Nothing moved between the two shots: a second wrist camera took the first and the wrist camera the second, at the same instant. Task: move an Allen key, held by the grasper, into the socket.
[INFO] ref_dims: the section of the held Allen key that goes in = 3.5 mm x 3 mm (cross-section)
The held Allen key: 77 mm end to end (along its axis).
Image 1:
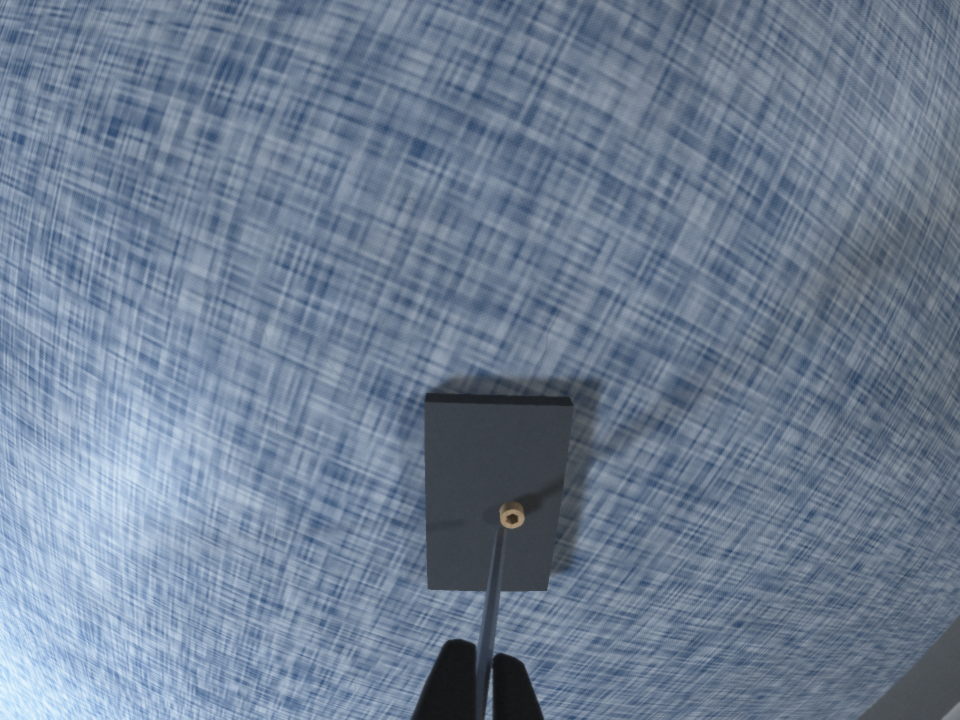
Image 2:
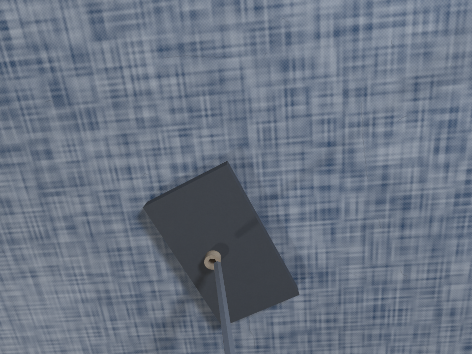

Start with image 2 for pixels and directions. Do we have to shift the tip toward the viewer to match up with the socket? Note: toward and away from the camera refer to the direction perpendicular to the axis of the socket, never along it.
No

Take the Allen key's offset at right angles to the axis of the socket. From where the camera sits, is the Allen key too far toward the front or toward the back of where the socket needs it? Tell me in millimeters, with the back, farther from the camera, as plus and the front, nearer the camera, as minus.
-2.9 mm

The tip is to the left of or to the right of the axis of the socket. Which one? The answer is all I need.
Right
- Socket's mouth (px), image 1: [512, 519]
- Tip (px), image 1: [501, 531]
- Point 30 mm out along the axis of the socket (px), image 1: [520, 587]
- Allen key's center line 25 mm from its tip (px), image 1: [494, 581]
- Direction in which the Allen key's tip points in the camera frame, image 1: [0.10, -0.21, 0.97]
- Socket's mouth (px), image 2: [212, 262]
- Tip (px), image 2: [217, 264]
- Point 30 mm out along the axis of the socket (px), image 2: [204, 309]
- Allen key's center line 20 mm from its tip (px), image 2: [221, 296]
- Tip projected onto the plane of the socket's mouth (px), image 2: [218, 257]
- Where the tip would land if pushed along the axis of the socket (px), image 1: [500, 521]

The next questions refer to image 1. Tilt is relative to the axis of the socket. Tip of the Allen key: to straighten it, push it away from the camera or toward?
Toward
